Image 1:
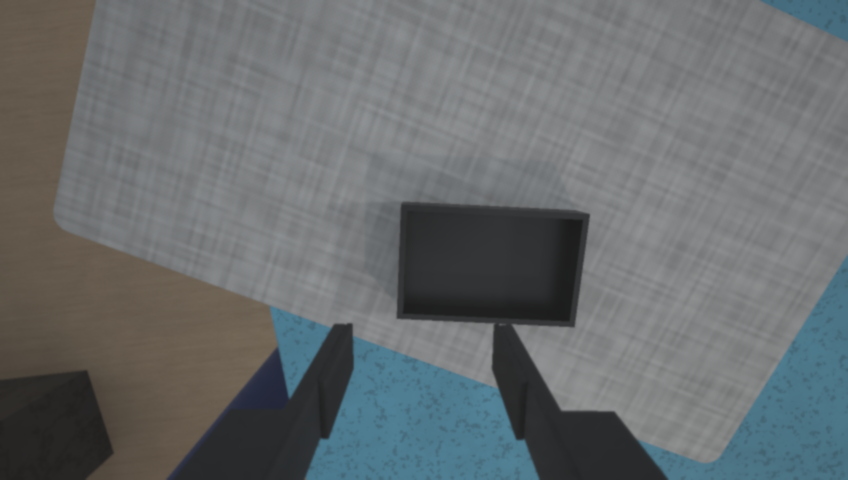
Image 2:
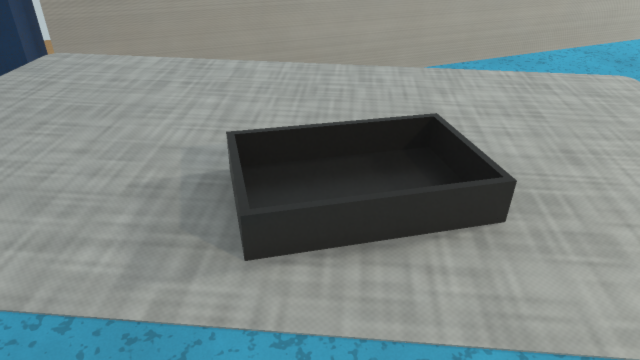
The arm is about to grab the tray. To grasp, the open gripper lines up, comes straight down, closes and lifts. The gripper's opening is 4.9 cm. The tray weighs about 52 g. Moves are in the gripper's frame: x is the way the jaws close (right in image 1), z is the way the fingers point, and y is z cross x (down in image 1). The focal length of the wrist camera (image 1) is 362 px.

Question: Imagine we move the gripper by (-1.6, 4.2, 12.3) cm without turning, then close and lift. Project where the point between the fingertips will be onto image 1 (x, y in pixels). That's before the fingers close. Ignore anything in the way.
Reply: (400, 318)

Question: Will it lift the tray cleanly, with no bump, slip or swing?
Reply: No

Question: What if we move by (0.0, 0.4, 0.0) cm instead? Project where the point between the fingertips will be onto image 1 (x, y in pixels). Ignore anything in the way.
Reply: (422, 355)

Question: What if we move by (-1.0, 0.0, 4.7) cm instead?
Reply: (403, 299)
